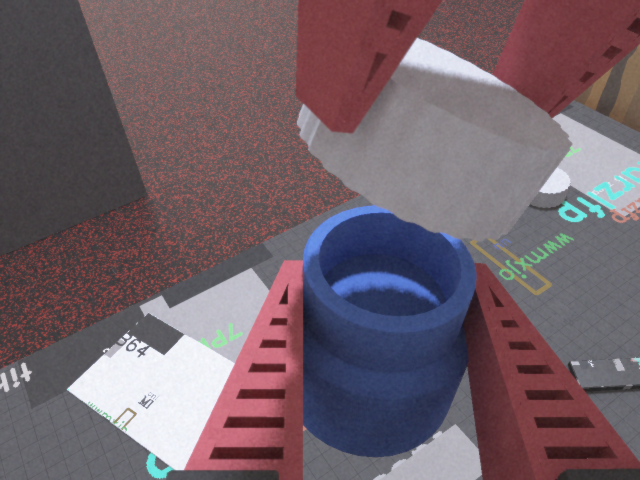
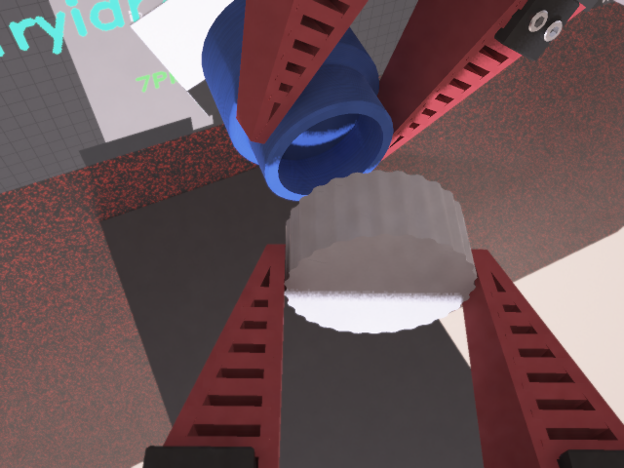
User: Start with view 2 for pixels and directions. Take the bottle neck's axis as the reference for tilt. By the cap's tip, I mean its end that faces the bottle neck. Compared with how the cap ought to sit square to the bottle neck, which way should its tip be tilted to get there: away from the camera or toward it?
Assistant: Toward it

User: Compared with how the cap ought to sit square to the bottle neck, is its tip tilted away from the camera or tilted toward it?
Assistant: Away from the camera

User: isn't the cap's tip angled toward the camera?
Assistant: no

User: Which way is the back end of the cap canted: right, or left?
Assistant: It's canted left.

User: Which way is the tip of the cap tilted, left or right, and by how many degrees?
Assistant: Right, 18 degrees
